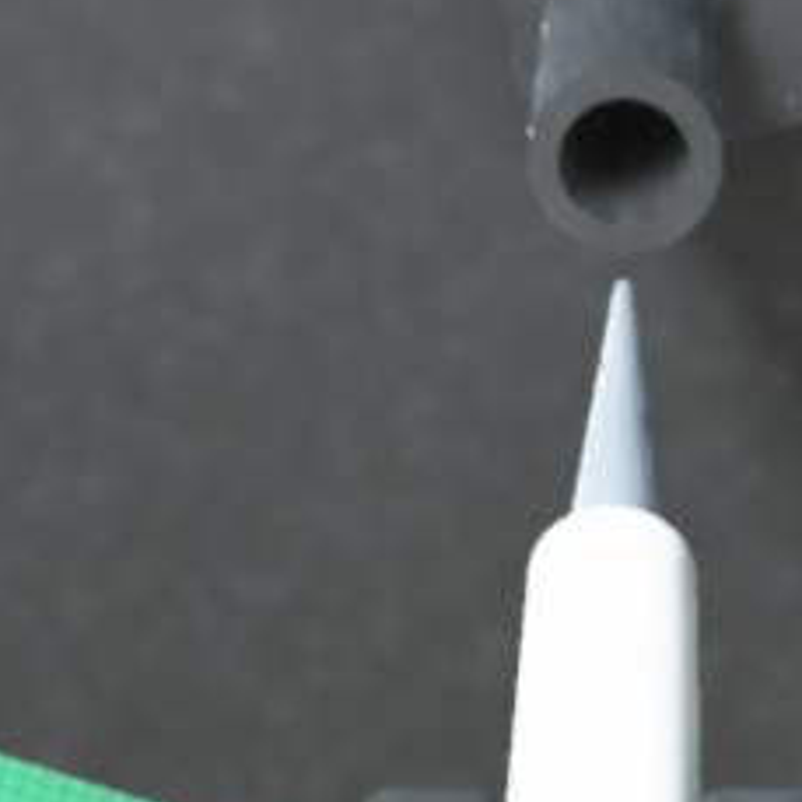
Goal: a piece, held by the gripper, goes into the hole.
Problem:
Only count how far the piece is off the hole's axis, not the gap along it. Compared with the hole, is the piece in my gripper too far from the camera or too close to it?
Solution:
It's too close to the camera.
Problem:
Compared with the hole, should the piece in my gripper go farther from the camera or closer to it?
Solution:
It should go farther from the camera.
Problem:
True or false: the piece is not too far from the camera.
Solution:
True
